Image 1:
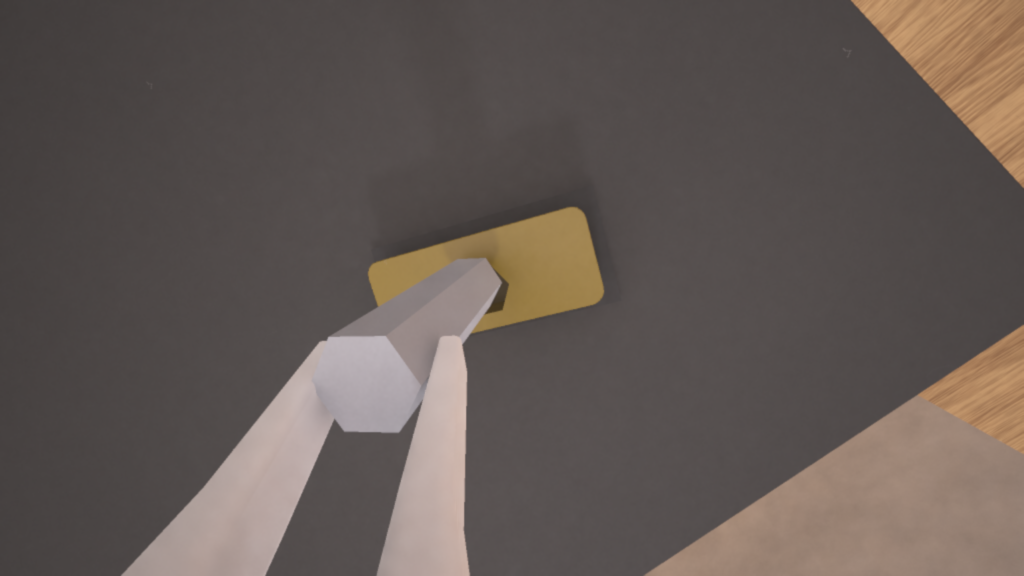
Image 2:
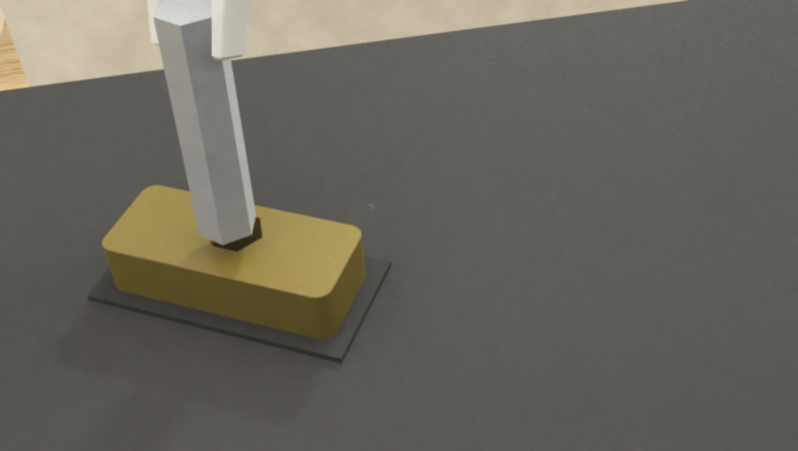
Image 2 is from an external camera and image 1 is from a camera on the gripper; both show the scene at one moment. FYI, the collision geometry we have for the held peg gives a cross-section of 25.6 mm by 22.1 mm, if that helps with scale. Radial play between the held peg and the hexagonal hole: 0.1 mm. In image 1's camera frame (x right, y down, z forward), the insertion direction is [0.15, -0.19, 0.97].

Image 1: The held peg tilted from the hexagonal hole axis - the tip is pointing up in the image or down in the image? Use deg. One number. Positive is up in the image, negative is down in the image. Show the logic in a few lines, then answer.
Tip at (473, 283)
50 mm back along its center line: (439, 315)
If it were straight, that would be at (437, 309)
The difference has a component of 5.9 px down in the image
At about 2.93 px/mm, that's 5.9 / 2.93 = 2.0 mm
Its back end leans asin(2.0 / 50) = 2° that way, so its tip points up in the image
=> 2
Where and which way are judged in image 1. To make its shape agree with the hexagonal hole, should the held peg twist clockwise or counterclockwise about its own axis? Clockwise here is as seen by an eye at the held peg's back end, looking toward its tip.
Counterclockwise
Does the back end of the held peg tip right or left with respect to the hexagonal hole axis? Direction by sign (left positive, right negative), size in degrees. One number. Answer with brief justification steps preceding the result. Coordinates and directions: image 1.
Tip at (473, 283)
50 mm back along its center line: (439, 315)
If it were straight, that would be at (437, 309)
The difference has a component of 1.6 px right
At about 2.9 px/mm, that's 1.6 / 2.9 = 0.6 mm
Its back end leans asin(0.6 / 50) = 1° that way, so its tip points left
=> -1
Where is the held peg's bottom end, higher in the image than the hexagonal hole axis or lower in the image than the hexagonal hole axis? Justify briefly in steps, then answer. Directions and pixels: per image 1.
Tip at (473, 283), hexagonal hole at (483, 290)
Gap along the axis ≈ 8.9 mm
Pushed straight in, it lands at (478, 279)
Its miss has a component of 10.8 px up in the image
Scale that way ≈ 2.11 px/mm
Offset = 10.8 / 2.11 = 5.1 mm
=> Higher
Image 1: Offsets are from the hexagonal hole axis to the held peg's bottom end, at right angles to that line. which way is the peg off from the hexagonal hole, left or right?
left
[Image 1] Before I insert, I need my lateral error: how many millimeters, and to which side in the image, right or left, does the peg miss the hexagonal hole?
2.2 mm, left
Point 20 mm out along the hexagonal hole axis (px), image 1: (472, 299)
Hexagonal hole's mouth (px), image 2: (235, 231)
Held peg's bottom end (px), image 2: (227, 225)
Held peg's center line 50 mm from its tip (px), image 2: (209, 127)
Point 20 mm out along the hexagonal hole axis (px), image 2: (228, 196)
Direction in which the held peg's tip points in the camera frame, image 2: [0.04, 0.77, 0.64]
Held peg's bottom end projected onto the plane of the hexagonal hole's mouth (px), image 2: (231, 240)
